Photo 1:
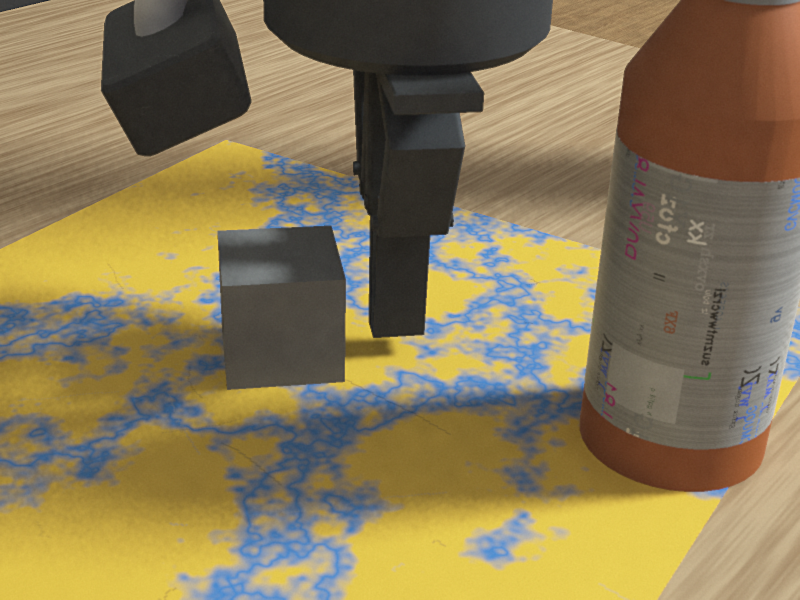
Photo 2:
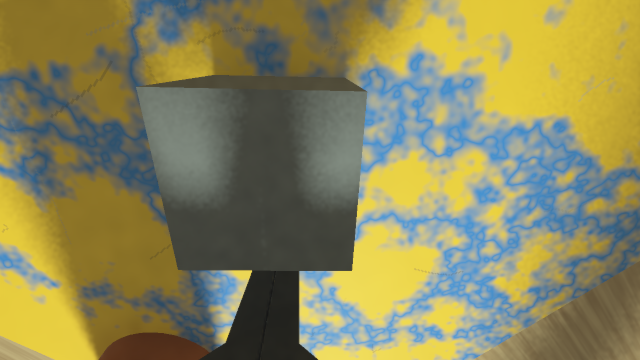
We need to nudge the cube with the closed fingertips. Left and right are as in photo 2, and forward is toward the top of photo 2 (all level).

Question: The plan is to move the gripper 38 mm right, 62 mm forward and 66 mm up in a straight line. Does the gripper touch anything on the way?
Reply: Yes
